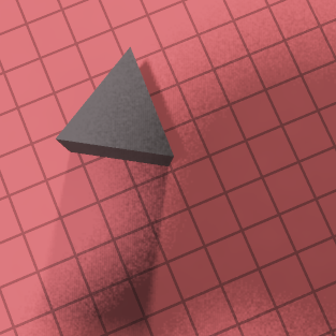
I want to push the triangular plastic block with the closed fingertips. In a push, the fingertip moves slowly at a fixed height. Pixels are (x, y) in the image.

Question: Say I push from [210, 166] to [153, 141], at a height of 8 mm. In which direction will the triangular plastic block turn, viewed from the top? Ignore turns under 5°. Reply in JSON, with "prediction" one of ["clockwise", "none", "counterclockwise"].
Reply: {"prediction": "clockwise"}
